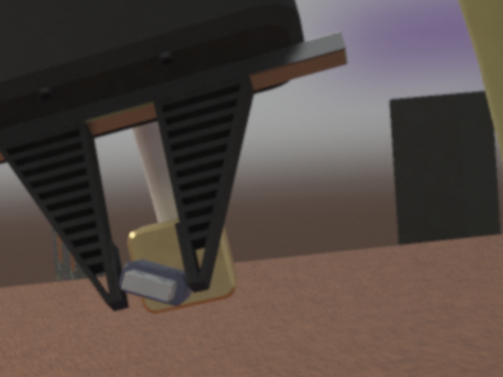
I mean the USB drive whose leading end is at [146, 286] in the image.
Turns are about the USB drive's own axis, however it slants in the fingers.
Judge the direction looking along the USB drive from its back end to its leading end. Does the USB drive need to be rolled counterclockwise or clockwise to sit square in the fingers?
Clockwise
